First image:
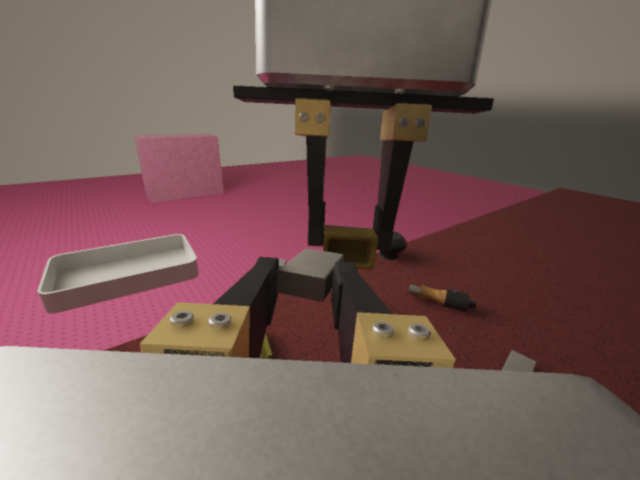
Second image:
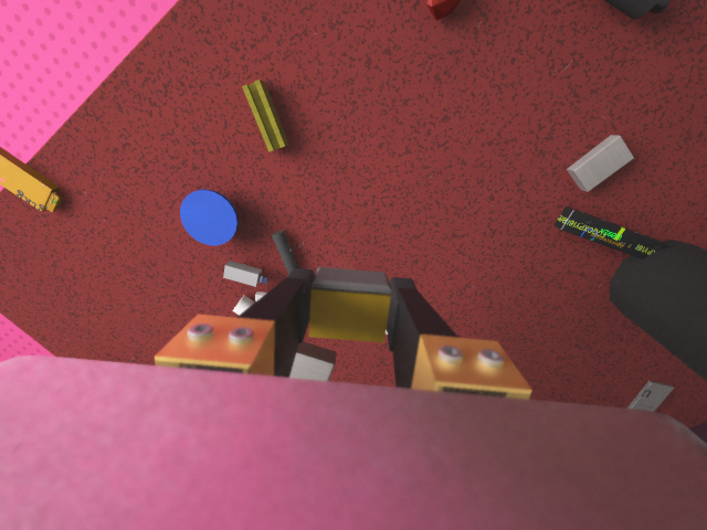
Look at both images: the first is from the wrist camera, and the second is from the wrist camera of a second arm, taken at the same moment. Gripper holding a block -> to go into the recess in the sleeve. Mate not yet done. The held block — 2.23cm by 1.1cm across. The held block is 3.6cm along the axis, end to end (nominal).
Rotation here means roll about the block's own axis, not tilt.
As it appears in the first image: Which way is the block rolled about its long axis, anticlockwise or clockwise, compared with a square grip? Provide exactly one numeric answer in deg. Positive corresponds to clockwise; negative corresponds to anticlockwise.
0.1
